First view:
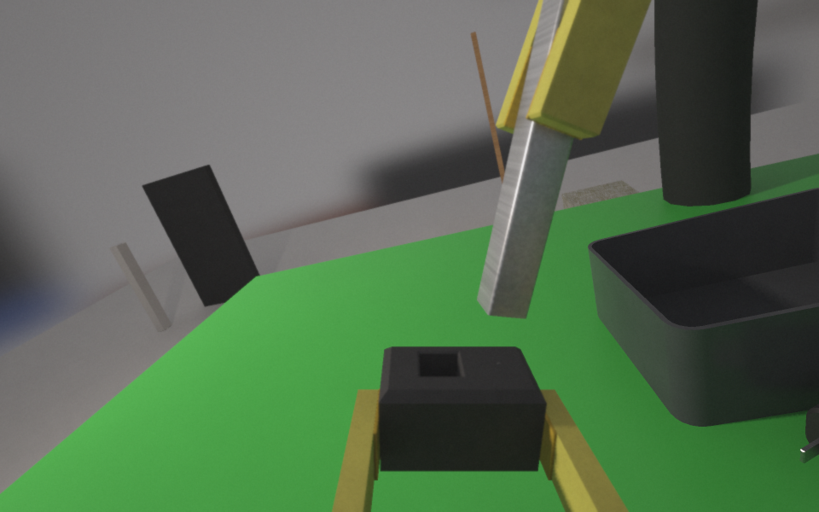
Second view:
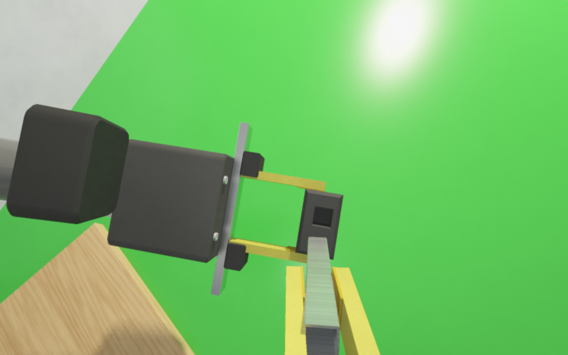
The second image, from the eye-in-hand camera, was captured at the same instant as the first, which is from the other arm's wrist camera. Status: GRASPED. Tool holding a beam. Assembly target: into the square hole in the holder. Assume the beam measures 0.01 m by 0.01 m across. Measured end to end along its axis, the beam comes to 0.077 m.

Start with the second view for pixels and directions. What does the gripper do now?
Tilt the beam's back end 9° toward the top of the picture, pivoting on its tip. Twist it 7° clockwise, as seen from its back end. Move the beam 3 mm right and 14 mm toward the top of the picture. Then guide it straight in.
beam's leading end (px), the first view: (500, 308)
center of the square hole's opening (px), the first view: (439, 363)
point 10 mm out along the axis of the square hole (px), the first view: (440, 329)
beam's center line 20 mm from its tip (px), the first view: (519, 231)
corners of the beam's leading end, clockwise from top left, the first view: (476, 298), (512, 302), (527, 319), (488, 315)
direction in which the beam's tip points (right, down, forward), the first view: [-0.16, 0.95, 0.27]
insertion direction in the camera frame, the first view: [0.00, 0.95, 0.32]
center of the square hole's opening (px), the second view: (322, 217)
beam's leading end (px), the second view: (317, 246)
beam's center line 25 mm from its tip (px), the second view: (317, 264)
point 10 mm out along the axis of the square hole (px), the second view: (322, 218)
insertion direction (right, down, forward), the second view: [0.13, 0.06, 0.99]
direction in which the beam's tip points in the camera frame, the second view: [0.10, -0.10, 0.99]
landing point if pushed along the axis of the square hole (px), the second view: (317, 241)
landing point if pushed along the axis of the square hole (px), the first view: (496, 364)
